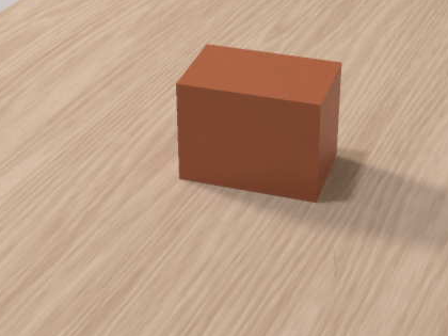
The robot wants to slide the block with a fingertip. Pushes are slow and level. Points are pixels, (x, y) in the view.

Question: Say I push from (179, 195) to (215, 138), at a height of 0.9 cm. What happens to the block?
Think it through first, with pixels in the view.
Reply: In the view, it goes mostly up.
The center of mass is at (259, 121). Projected to the push's height, it's at (259, 147).
The push's line passes left of the center of mass.
Pushing up, left of the center of mass, turns it clockwise.
Answer: It slides, and turns clockwise by about 35° (seen from above).
